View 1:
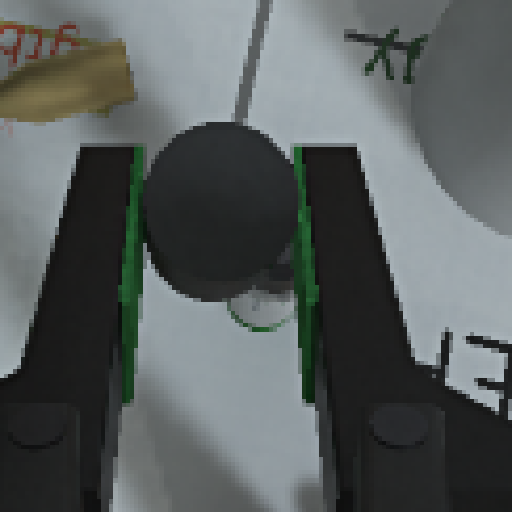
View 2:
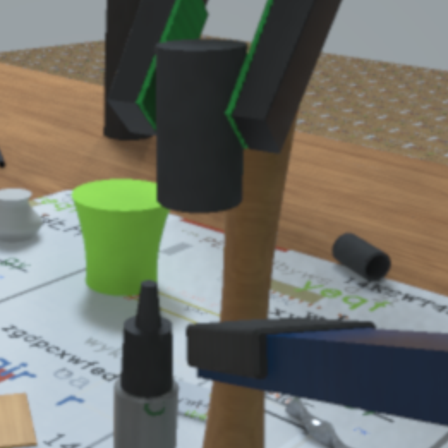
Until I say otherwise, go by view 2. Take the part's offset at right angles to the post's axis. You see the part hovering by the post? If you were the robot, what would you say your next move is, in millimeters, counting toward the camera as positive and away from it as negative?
-2.6 mm
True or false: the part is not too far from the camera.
True
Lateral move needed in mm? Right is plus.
-9.0 mm
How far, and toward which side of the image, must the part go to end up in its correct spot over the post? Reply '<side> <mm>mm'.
left 9.0mm
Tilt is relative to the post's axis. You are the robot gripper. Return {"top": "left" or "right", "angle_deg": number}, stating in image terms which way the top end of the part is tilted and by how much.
{"top": "left", "angle_deg": 2}
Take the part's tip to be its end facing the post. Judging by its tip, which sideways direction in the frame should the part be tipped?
Left
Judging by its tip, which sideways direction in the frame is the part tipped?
Right
